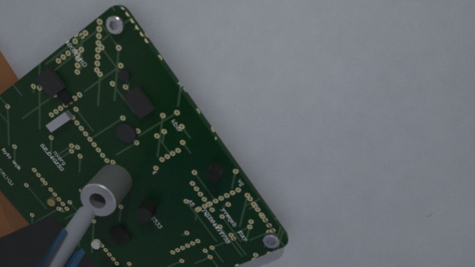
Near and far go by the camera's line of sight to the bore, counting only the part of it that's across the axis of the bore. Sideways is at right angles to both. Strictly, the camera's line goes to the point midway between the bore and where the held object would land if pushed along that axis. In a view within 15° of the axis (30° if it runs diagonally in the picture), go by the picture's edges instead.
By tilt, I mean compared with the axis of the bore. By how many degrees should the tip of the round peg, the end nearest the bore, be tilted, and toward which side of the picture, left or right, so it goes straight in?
5° to the right

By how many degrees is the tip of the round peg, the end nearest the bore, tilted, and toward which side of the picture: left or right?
5° to the left
